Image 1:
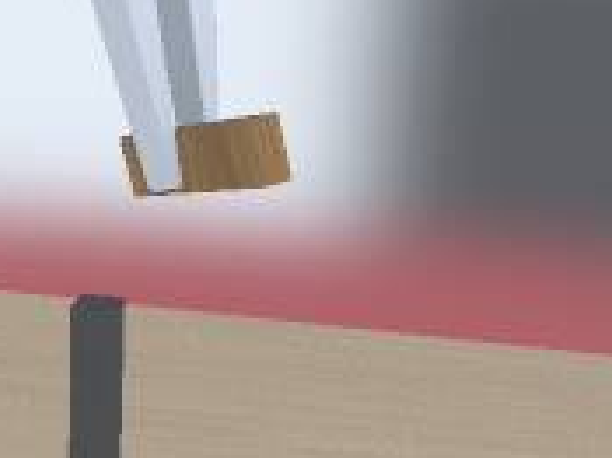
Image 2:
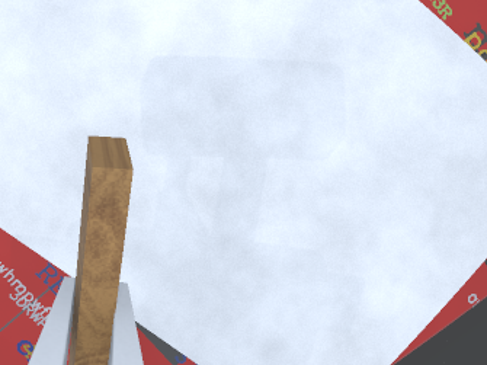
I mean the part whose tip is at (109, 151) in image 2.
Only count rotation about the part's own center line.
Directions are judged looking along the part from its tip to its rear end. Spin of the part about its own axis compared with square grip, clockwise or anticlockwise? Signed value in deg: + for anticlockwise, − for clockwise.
6.6
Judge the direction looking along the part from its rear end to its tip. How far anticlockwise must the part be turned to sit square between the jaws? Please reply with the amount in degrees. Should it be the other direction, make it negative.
6.6
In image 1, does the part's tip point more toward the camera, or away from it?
toward
